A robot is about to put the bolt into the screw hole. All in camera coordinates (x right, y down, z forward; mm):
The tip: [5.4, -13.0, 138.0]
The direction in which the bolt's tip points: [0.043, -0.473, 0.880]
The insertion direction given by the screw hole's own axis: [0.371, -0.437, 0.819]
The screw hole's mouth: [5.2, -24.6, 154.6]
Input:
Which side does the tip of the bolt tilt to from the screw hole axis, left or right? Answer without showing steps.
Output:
left

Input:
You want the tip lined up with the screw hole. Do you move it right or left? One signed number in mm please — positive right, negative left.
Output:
-8

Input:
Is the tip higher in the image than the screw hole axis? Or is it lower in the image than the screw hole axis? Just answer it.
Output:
lower
